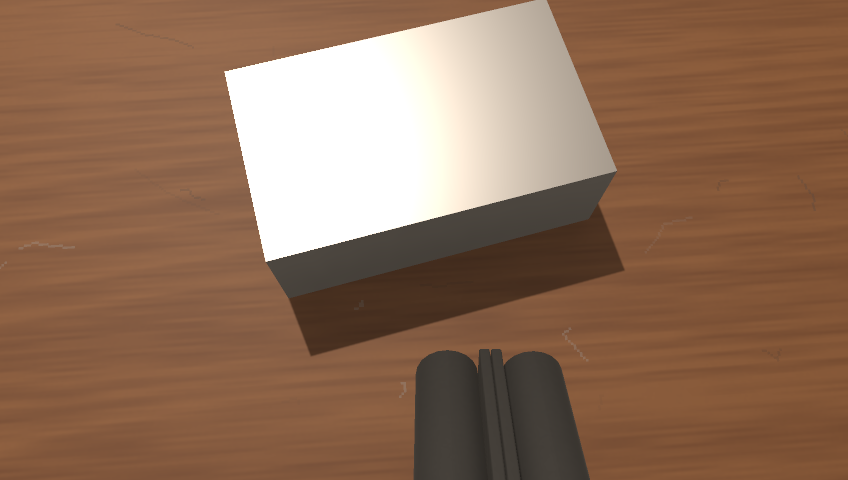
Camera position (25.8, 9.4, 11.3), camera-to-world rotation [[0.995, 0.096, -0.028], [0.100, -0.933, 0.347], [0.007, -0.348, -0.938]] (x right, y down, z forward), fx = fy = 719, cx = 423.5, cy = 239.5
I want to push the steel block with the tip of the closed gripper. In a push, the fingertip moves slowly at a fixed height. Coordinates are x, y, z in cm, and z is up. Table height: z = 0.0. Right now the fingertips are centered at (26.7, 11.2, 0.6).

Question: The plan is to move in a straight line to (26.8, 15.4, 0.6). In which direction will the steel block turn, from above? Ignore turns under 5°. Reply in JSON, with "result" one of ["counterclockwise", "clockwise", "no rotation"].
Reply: {"result": "counterclockwise"}

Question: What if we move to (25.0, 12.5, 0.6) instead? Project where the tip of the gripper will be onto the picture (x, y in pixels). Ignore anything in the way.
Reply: (385, 294)
